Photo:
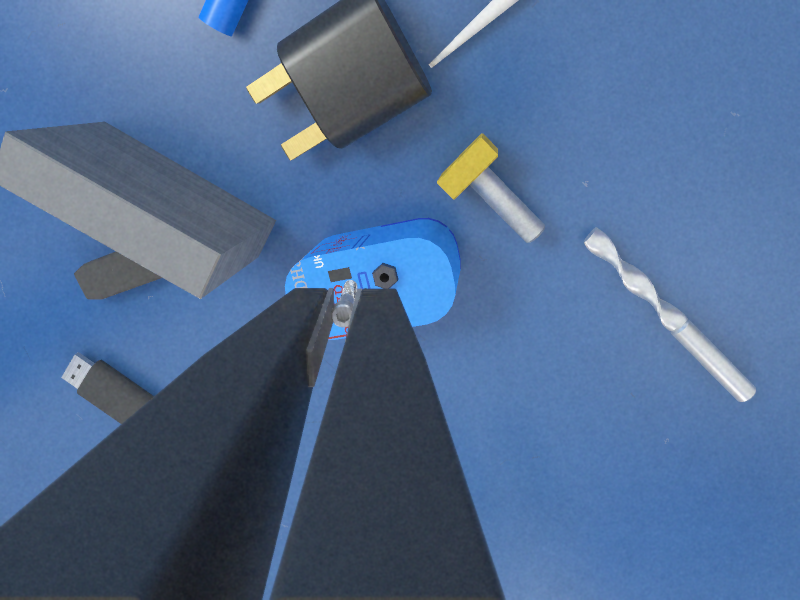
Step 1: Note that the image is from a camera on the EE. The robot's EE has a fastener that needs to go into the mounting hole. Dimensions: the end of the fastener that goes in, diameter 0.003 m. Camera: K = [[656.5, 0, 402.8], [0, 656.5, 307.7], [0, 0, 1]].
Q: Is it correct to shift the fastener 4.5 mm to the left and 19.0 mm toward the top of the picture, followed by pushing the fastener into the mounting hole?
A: No. That move goes the wrong way. Tilt the fastener's back end 8° to the left, pivoting on its tip. Move the fastener 4.5 mm to the left and 19.0 mm toward the bottom of the picture. Then slide it straight in.
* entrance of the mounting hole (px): [384, 277]
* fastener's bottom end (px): [350, 286]
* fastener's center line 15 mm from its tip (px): [345, 308]
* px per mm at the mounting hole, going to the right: 3.0
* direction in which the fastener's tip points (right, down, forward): [0.00, -0.32, 0.95]
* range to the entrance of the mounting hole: 21.7 cm
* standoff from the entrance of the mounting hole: 71.1 mm
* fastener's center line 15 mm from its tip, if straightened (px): [334, 308]
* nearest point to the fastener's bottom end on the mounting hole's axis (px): [333, 364]
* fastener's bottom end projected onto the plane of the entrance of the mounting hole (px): [397, 221]
